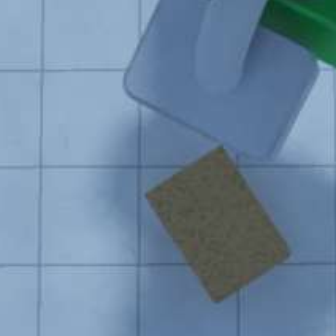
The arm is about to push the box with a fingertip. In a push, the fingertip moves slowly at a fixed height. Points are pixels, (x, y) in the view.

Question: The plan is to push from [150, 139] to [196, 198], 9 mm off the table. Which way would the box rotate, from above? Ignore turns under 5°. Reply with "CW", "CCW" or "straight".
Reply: straight

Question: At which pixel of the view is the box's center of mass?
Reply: [219, 226]

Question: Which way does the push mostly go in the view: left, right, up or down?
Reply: down
